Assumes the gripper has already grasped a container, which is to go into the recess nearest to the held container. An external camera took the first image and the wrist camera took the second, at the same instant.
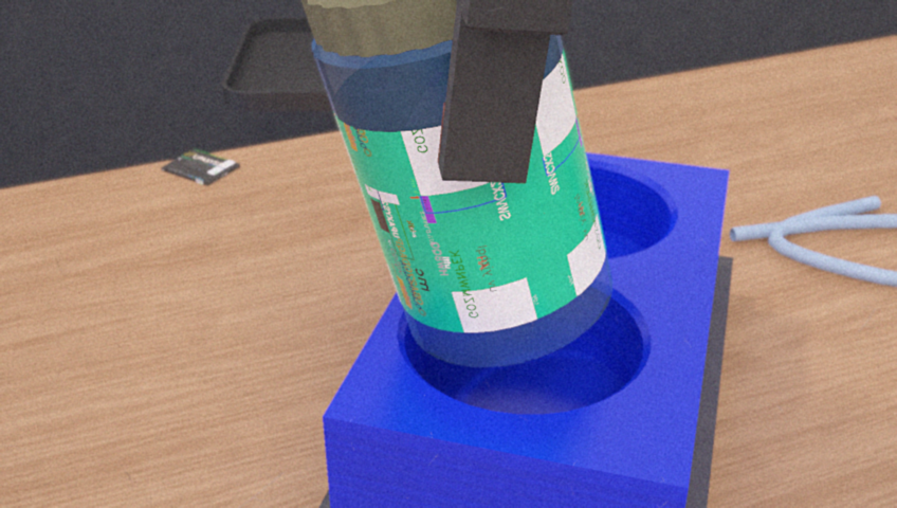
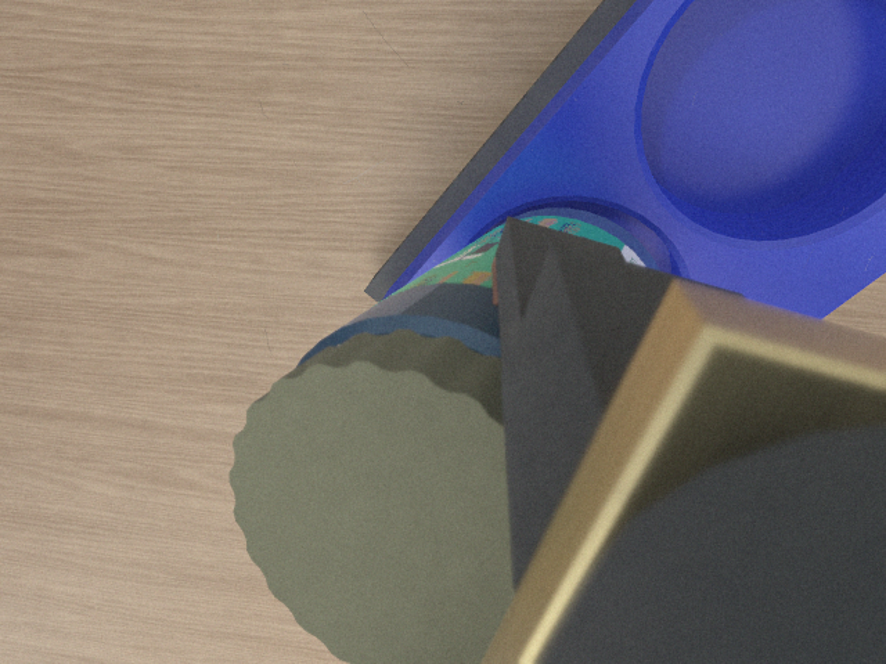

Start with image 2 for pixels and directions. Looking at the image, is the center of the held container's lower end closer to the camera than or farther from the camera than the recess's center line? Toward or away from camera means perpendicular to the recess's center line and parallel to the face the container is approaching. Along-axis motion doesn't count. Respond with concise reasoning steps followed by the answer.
Image 2: leading end at [559, 312], recess at [564, 317]
Image 1: leading end at [510, 303], recess at [523, 331]
Let g be the gap along the axis, d the offset away from image 2's camera, and s the offset to the right in image 2
s ≈ -1.3 mm
In image 2 it looks -1.5 mm out along the axis: 0.43 g + 0.9 d + 0.01 s = -1.5
In image 1 it looks 8.0 mm out along the axis: 0.81 g - 0.49 d + 0.33 s = 8.0
Solving: g = 7.3 mm, d = -5.1 mm
Final answer: closer

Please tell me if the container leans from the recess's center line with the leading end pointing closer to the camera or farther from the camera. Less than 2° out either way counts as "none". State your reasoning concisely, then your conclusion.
Leading end at [559, 312]
50 mm back along its center line: [509, 384]
If it were straight, that would be at [561, 408]
The difference has a component of 21.0 px closer to the camera
At about 3.84 px/mm, that's 21.0 / 3.84 = 5.5 mm
Its back end leans asin(5.5 / 50) = 6° that way, so its leading end points farther from the camera
Final answer: farther

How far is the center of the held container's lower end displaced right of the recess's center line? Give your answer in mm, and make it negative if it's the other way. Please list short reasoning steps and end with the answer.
Leading end at [559, 312], recess at [564, 317]
Gap along the axis ≈ 7.3 mm
Pushed straight in, it lands at [559, 301]
Its miss has a component of 4.4 px left
Scale that way ≈ 3.36 px/mm
Offset = 4.4 / 3.36 = 1.3 mm
Final answer: -1.3

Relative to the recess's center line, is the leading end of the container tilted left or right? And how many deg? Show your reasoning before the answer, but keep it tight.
Leading end at [559, 312]
50 mm back along its center line: [509, 384]
If it were straight, that would be at [561, 408]
The difference has a component of 51.8 px left
At about 4.58 px/mm, that's 51.8 / 4.58 = 11.3 mm
Its back end leans asin(11.3 / 50) = 13° that way, so its leading end points right
Final answer: 13° right
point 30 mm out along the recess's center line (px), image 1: [527, 244]
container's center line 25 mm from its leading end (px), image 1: [491, 233]
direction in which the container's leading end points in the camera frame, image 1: [0.25, 0.81, 0.52]
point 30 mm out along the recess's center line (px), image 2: [566, 366]
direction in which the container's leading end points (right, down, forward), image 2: [0.39, -0.35, 0.85]
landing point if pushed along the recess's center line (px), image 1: [510, 323]

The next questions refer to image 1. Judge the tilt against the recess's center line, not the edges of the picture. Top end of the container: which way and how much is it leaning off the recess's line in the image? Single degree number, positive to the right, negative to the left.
-14°

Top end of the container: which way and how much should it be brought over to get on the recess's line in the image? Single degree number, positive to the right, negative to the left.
14°
